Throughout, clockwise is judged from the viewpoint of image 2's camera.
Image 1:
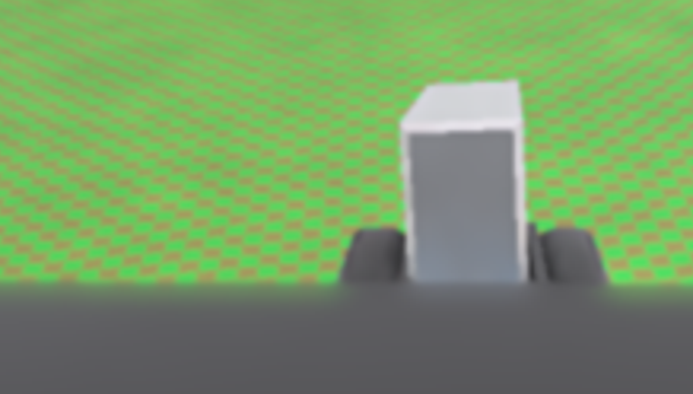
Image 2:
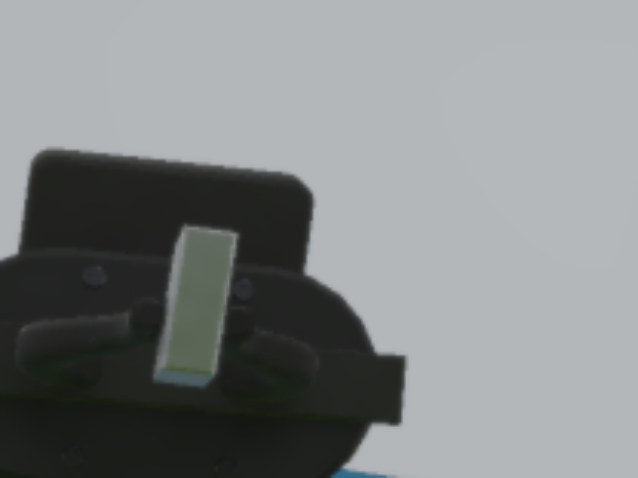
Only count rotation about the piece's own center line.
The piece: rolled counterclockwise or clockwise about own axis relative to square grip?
Clockwise

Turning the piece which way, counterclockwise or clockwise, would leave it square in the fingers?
Counterclockwise

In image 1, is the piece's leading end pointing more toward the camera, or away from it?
Away
